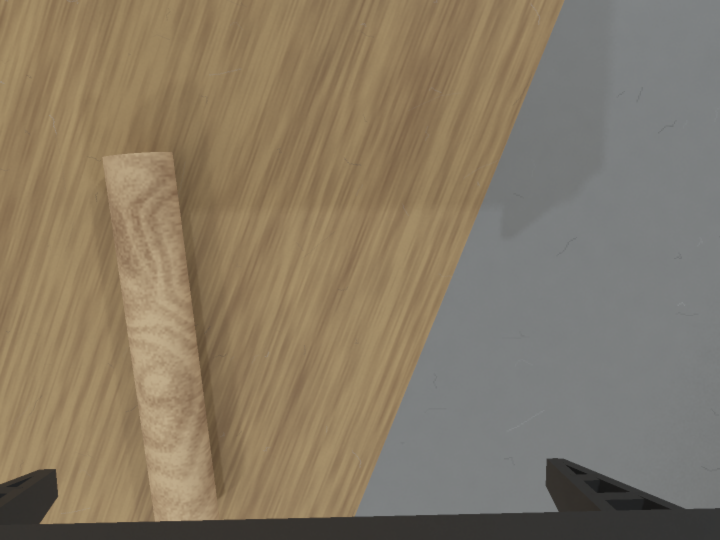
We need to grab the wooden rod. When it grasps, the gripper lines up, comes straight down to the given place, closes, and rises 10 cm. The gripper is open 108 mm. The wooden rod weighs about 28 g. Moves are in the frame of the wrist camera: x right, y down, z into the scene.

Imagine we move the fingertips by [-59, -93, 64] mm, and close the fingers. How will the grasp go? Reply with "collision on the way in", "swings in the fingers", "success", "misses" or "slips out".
misses
